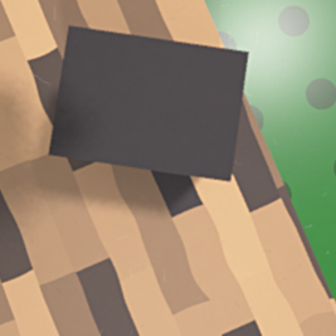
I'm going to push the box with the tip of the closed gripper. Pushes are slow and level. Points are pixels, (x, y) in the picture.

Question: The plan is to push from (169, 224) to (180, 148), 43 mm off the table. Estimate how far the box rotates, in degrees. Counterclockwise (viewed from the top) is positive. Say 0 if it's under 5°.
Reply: 10
